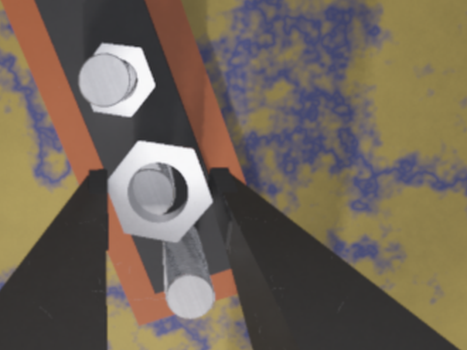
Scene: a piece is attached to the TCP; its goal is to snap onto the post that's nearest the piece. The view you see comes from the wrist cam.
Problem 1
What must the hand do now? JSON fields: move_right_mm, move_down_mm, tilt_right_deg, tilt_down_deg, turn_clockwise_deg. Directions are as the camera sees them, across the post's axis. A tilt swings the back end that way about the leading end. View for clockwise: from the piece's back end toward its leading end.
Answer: {"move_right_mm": -3.5, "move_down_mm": 2.6, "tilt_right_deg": 4, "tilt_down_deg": 6, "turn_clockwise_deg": 0}
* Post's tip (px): (149, 193)
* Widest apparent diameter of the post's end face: 47 px
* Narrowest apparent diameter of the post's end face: 46 px
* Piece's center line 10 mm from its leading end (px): (158, 191)
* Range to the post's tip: 15.0 cm
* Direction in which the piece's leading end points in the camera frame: [0.17, -0.14, 0.98]
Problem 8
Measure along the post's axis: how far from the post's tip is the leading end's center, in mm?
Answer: Unclear when looking along the axis: roughly 0 to 10 mm. A look from the side would help.
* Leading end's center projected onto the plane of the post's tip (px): (160, 185)
